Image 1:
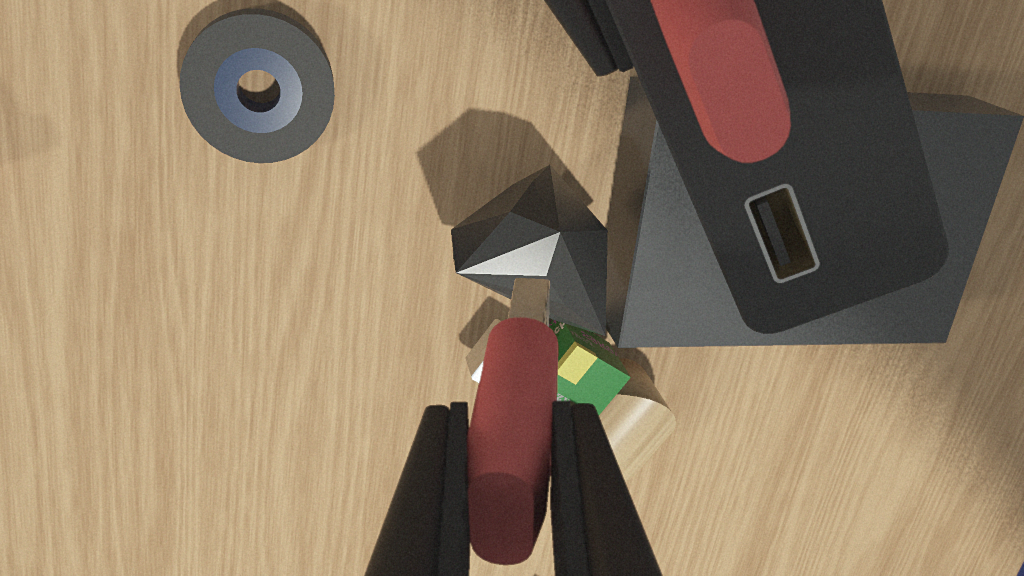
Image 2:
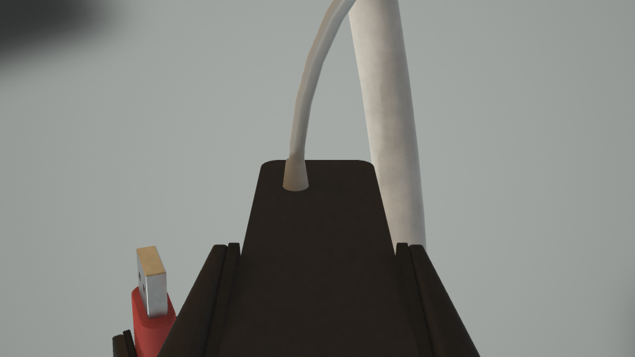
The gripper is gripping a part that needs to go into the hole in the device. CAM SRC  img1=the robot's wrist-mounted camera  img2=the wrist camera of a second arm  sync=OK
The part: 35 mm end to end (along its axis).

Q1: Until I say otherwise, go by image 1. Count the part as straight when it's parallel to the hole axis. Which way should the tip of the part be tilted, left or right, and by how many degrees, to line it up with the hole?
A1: Left, 5 degrees
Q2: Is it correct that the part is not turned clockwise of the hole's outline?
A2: No
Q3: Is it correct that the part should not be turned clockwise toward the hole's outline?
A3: Yes
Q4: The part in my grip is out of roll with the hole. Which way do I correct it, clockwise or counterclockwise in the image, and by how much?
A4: Counterclockwise, by 26°.
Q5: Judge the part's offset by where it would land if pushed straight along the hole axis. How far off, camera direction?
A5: 4 mm too far from the camera.
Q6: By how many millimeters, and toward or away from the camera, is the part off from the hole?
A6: 4 mm away from the camera.
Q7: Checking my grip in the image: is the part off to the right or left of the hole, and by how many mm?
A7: Left, 33 mm
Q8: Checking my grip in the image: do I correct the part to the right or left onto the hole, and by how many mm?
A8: Right, 33 mm
